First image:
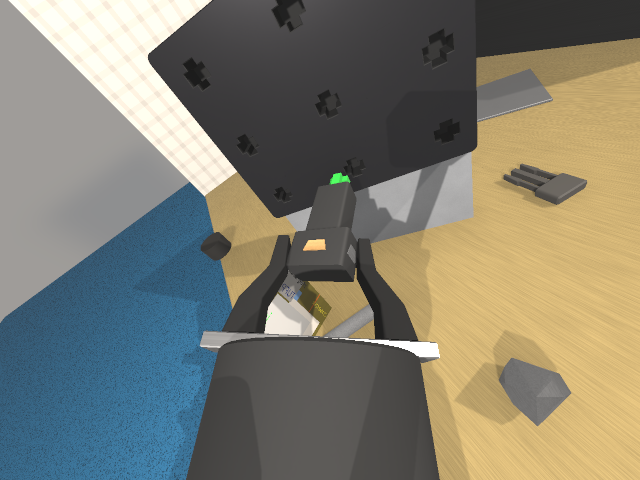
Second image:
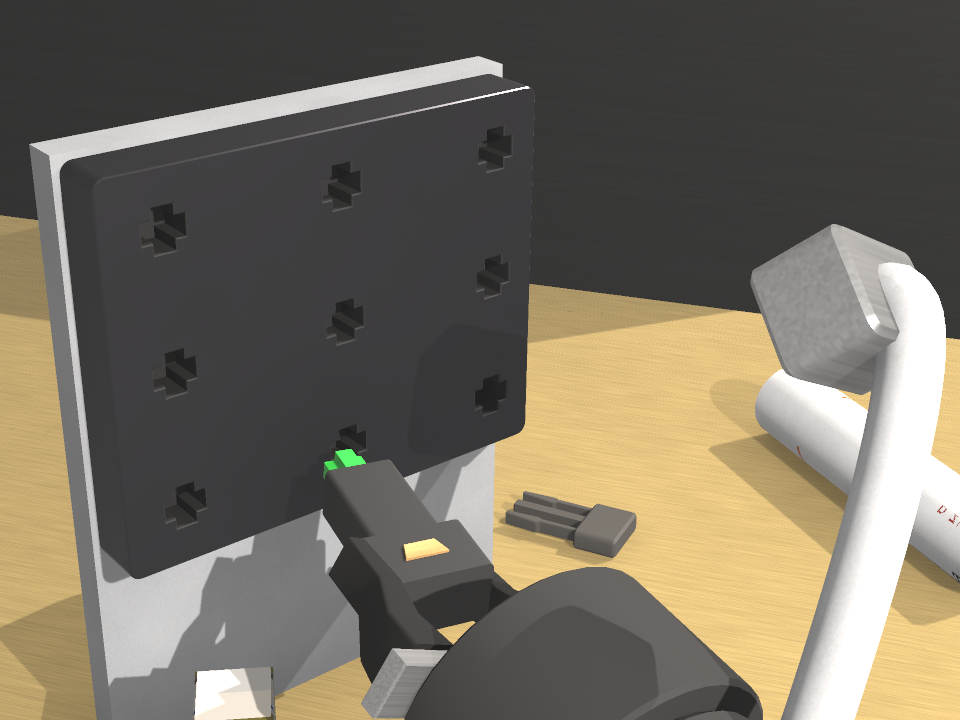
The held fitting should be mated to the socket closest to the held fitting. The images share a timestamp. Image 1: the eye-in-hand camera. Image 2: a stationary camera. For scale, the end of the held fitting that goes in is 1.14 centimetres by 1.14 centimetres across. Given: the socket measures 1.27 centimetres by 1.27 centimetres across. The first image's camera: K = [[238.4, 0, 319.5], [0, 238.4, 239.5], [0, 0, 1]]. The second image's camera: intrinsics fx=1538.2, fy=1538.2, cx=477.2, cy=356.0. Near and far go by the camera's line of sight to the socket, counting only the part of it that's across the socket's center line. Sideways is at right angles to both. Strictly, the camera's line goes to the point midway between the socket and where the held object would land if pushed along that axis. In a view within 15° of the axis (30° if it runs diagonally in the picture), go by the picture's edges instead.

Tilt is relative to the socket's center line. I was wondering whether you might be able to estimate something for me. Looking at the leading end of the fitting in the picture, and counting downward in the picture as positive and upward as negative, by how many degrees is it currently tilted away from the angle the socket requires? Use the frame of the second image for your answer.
-13.3°

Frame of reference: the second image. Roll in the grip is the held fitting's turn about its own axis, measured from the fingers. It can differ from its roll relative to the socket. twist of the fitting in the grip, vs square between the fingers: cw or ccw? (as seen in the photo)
ccw

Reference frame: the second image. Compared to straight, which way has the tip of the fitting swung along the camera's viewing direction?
Away from the camera

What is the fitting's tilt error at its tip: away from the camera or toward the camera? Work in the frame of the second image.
The tip is off by 4.4° away from the camera.

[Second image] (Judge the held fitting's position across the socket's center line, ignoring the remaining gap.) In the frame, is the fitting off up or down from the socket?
down

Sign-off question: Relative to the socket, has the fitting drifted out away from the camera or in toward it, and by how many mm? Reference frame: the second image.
In toward the camera, 7.1 mm

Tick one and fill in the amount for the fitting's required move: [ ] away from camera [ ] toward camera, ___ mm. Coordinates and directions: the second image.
Away from camera, 7.1 mm

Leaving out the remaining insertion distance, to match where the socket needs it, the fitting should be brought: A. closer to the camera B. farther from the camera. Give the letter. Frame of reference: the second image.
B
